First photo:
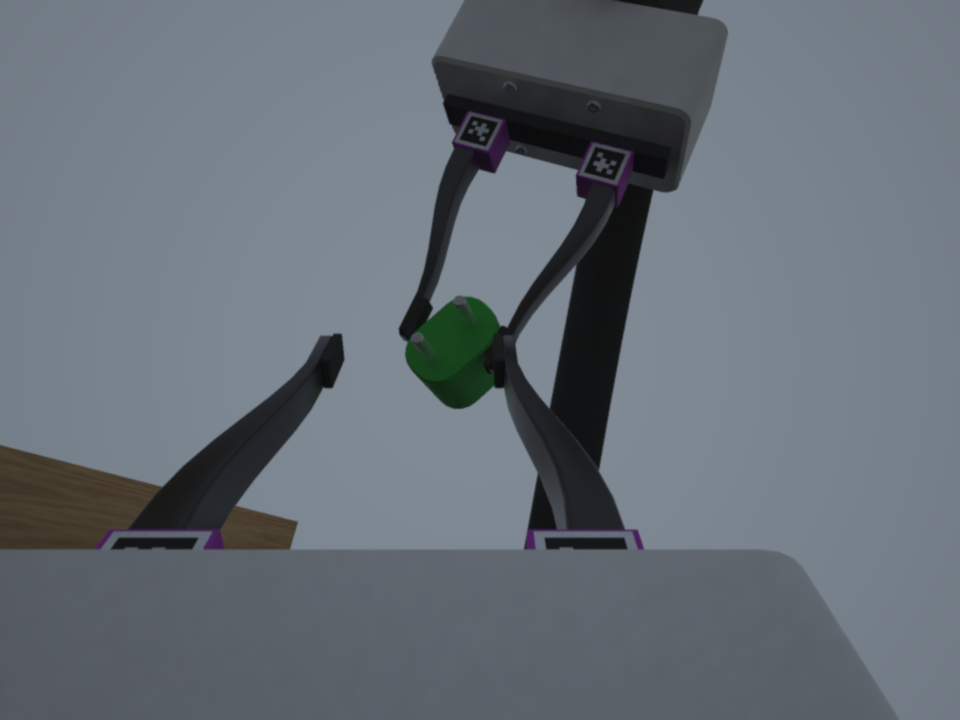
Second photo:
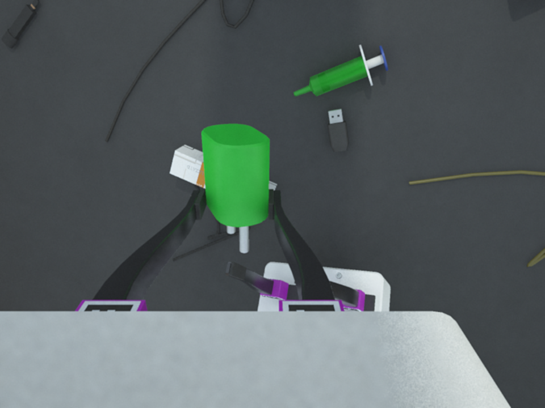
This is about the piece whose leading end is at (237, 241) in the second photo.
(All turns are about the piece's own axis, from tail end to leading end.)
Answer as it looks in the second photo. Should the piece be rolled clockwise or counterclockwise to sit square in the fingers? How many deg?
25° clockwise

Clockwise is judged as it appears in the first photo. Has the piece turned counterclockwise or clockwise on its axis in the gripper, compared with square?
clockwise

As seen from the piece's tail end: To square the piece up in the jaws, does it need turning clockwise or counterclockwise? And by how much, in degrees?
25° clockwise
